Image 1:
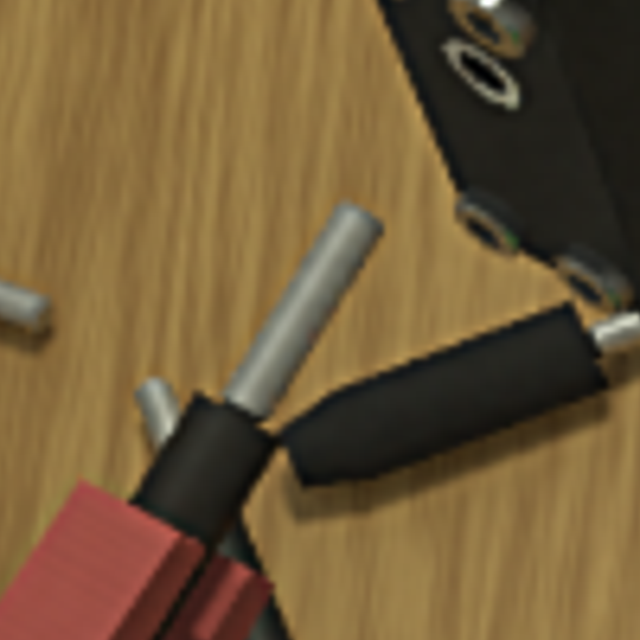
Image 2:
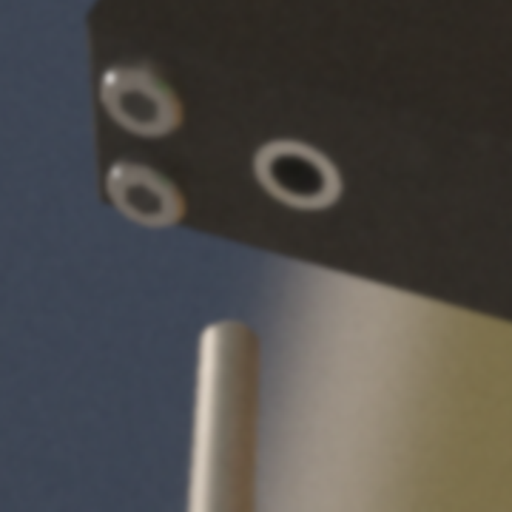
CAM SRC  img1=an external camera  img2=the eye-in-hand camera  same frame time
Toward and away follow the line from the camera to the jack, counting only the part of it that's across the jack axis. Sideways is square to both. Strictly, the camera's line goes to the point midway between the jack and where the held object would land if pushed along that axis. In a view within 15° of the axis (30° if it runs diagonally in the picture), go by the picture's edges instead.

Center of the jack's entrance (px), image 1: (483, 72)
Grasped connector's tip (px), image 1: (365, 211)
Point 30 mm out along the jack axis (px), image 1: (232, 356)
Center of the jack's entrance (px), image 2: (297, 175)
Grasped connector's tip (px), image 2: (231, 335)
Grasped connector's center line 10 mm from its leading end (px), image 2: (224, 479)
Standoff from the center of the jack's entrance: 14.7 mm
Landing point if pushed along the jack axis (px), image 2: (297, 172)
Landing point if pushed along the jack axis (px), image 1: (486, 74)
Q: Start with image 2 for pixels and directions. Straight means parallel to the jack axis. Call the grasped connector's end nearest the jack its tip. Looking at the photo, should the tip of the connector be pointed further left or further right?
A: It should be pointed further right.
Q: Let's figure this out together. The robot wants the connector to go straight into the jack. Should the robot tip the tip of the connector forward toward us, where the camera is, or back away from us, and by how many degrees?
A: Forward toward us, 5 degrees.
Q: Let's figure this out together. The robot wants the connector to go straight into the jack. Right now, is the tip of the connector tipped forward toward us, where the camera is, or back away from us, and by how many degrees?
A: Back away from us, 5 degrees.
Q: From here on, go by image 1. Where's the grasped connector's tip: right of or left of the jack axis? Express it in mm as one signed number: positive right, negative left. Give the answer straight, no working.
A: +0.2
